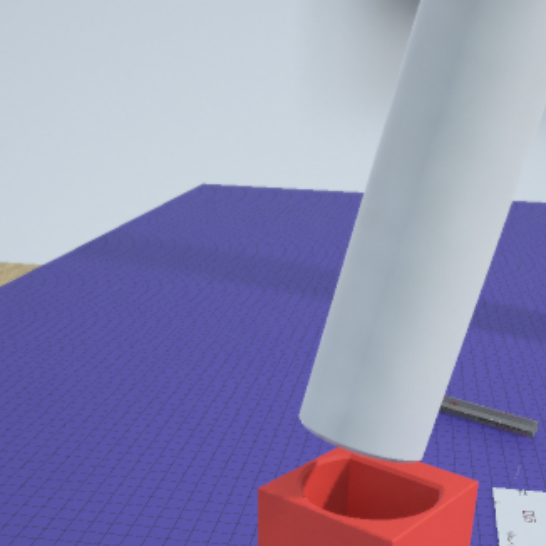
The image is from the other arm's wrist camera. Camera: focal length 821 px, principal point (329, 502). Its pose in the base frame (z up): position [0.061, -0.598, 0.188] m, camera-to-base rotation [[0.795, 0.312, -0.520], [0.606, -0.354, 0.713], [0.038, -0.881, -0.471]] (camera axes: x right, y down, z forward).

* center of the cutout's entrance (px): (370, 483)
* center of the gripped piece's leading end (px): (362, 438)
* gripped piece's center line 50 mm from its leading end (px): (427, 235)
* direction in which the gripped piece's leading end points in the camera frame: [-0.29, 0.90, 0.32]
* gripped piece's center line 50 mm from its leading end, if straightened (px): (374, 229)
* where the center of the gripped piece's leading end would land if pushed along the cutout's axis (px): (359, 484)
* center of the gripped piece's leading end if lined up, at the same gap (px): (373, 437)

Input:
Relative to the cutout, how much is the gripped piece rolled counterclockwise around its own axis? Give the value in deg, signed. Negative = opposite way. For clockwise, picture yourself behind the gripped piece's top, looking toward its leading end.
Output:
-29

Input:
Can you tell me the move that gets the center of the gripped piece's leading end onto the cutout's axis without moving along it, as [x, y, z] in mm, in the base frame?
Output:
[1.9, 2.4, 0.0]

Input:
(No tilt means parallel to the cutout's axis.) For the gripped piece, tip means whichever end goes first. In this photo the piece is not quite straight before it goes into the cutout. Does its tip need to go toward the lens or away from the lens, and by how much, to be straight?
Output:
Away from the lens, 10°

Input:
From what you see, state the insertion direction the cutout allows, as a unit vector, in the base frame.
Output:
[0.00, 0.00, -1.00]

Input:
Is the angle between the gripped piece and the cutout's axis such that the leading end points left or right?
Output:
left

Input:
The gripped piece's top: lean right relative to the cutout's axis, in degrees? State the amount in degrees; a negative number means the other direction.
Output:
14

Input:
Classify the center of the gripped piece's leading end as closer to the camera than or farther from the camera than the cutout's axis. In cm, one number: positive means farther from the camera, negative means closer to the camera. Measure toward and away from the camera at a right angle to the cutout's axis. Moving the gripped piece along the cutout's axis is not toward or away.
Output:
-0.1

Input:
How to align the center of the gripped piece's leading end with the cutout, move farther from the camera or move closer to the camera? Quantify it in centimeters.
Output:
farther, 0.1 cm
